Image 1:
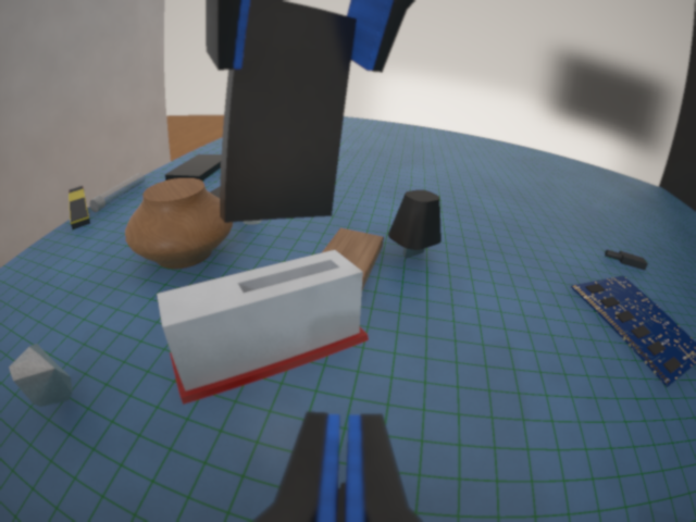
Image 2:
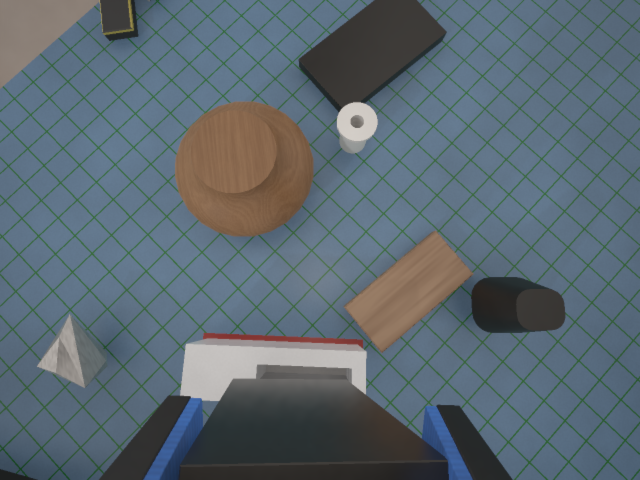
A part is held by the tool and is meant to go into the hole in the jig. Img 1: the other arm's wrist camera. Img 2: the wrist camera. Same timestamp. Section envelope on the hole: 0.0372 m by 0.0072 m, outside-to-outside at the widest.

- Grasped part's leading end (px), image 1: [277, 216]
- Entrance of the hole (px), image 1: [290, 275]
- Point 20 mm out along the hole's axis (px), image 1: [287, 222]
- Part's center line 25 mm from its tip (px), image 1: [283, 138]
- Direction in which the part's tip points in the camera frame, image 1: [-0.12, 0.92, 0.38]
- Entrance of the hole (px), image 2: [304, 376]
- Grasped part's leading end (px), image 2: [290, 390]
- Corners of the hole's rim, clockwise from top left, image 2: [256, 364], [352, 368], [351, 388], [255, 383]
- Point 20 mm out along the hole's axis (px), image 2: [301, 387]
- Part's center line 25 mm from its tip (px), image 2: [296, 410]
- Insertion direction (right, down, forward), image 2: [0.00, 0.20, 0.98]
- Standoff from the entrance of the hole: 23.1 mm
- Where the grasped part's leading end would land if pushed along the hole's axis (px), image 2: [294, 376]
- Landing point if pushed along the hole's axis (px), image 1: [281, 278]
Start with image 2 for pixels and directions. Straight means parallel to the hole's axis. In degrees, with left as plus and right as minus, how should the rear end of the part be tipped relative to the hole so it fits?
+8°
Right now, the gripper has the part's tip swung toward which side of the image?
Left
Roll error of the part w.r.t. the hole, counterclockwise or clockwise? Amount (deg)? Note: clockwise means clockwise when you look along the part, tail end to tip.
0 degrees
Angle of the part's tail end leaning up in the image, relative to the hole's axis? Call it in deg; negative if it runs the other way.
+1
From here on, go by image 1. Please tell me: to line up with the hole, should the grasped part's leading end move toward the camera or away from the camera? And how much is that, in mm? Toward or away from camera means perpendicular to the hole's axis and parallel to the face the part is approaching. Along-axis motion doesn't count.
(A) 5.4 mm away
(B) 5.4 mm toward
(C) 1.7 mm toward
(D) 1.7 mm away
D
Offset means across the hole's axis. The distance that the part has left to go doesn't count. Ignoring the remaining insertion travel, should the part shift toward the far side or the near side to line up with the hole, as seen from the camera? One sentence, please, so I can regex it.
It should shift toward the far side.
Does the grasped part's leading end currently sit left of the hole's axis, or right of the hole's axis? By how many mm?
3.1 mm left
